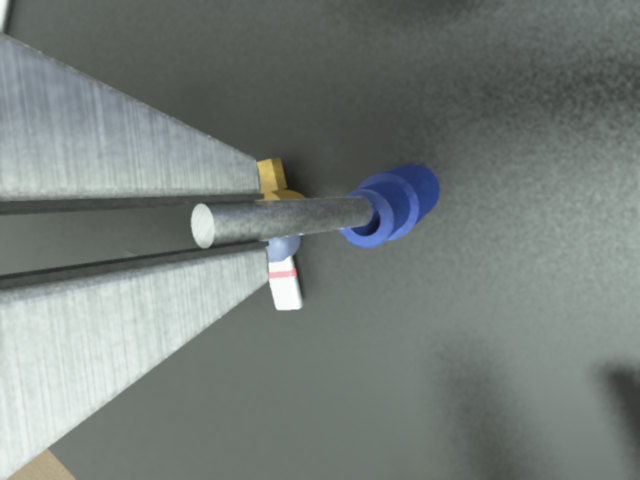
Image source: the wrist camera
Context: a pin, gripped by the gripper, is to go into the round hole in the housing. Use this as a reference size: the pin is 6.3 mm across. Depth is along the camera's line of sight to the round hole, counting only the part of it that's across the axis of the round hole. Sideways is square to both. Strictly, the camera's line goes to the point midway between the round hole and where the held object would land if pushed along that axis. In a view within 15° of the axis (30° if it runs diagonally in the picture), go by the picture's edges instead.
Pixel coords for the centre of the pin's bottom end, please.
(360, 211)
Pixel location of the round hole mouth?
(363, 219)
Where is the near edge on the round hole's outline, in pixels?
(378, 211)
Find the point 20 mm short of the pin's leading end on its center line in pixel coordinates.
(289, 217)
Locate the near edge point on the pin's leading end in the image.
(371, 204)
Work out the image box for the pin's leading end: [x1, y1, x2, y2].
[348, 196, 372, 226]
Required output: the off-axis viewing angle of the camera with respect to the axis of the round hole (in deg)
23
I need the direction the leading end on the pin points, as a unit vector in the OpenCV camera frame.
[0.69, -0.10, 0.72]
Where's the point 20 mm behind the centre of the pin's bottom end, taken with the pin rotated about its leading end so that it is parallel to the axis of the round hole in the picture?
(318, 232)
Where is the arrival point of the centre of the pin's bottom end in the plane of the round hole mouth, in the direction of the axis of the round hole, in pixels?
(362, 210)
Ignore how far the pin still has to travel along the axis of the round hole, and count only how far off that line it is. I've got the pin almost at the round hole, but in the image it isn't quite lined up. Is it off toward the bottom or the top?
top
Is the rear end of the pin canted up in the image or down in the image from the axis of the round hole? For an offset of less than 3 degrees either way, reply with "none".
Up
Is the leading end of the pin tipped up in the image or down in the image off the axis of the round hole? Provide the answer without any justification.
Down
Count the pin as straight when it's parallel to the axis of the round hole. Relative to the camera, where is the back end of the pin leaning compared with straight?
Away from the camera
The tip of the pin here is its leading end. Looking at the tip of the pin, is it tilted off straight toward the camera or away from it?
Toward
